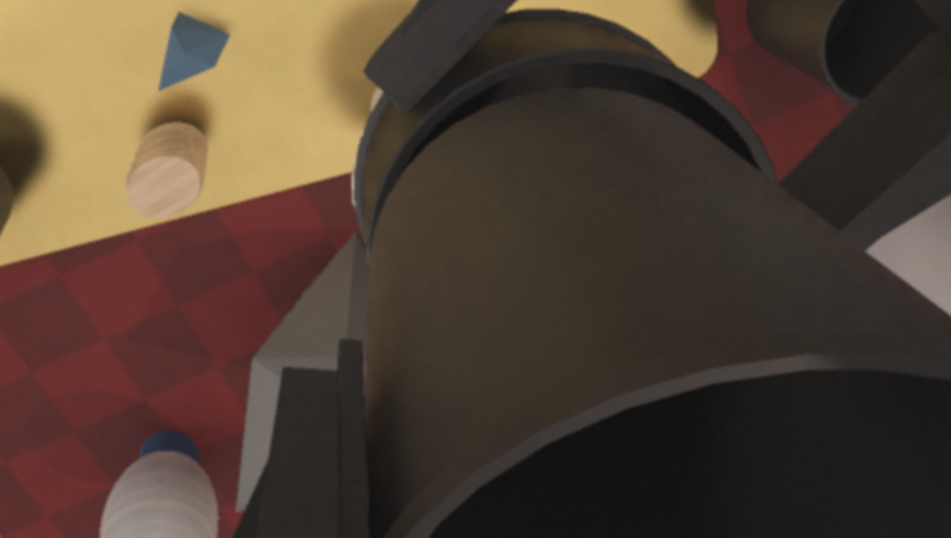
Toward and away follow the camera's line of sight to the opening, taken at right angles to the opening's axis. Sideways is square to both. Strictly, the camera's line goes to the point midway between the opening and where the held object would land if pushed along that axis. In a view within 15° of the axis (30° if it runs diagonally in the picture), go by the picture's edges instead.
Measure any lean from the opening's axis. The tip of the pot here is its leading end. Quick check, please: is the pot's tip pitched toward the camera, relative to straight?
Yes

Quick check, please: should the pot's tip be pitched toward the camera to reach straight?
No

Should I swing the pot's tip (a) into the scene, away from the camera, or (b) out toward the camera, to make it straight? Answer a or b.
a

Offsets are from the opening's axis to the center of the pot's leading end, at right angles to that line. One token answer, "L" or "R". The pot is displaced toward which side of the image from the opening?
L

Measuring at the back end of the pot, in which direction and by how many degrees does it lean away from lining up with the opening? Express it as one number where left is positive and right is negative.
+3°

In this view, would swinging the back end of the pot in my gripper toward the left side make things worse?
Yes

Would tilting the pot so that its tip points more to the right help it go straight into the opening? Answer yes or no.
no
